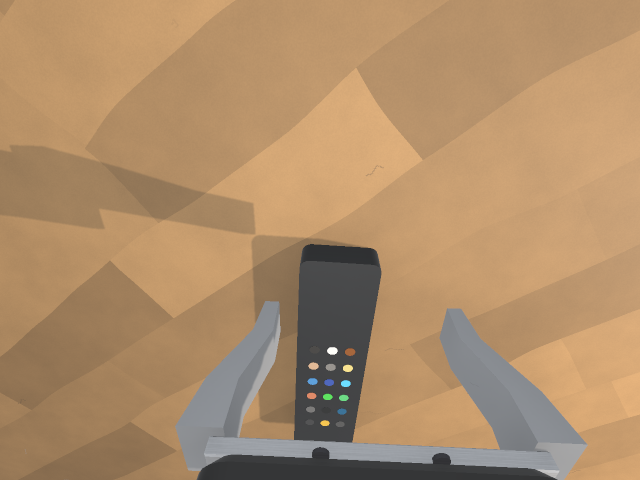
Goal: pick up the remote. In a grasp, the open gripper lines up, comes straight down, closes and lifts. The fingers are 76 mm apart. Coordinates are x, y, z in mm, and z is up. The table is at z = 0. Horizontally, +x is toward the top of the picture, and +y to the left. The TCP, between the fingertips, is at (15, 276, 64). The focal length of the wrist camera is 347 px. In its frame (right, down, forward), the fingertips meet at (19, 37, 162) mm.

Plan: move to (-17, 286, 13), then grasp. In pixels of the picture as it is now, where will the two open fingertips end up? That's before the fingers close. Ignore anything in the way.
(277, 301) and (396, 305)

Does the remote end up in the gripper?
Yes

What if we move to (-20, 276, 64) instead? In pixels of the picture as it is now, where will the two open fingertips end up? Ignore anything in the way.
(283, 369) and (431, 375)

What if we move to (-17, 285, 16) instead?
(278, 303) and (398, 308)
